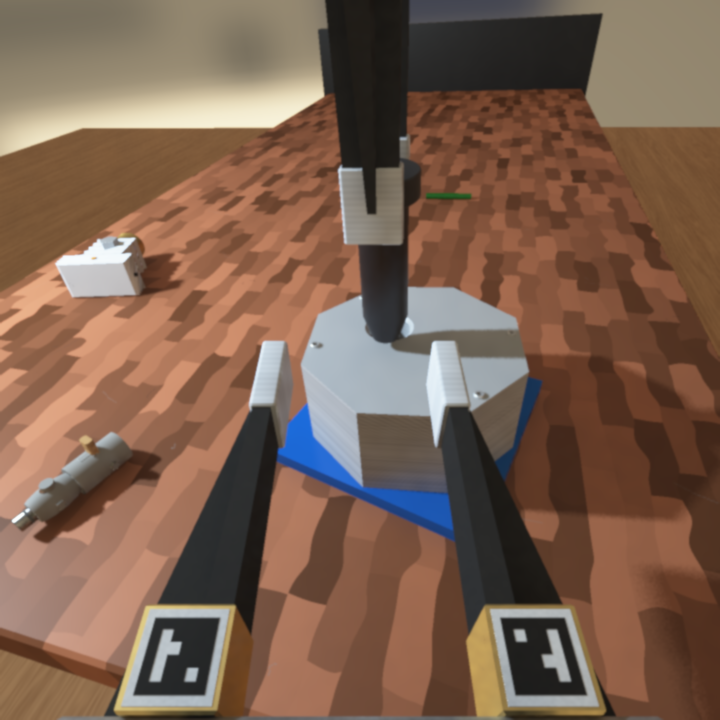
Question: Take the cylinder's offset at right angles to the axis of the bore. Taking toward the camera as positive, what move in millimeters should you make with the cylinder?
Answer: -14 mm
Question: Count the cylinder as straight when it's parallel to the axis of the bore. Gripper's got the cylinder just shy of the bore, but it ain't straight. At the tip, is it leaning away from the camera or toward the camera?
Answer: Away
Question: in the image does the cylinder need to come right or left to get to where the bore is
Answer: right
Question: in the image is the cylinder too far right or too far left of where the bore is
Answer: too far left
